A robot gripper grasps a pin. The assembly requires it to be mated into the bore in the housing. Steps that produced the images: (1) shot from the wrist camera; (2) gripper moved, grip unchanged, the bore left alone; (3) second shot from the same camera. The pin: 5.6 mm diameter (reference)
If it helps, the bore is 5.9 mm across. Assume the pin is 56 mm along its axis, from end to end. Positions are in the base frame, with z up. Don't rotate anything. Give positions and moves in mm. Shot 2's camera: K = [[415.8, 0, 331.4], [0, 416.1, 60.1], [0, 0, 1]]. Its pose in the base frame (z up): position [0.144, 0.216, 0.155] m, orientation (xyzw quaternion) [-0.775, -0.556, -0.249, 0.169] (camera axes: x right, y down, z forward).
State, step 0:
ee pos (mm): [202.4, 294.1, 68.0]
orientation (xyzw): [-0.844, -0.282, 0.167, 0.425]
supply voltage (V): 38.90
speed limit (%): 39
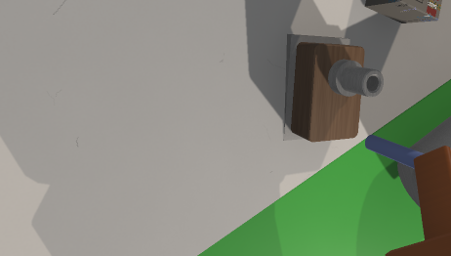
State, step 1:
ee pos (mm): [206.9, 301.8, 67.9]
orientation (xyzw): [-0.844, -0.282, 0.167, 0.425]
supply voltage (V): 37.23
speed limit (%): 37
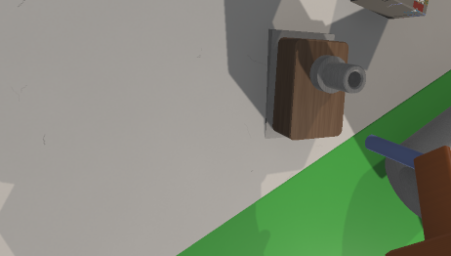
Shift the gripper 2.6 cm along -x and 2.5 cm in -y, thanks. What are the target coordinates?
[180.9, 276.8, 67.9]
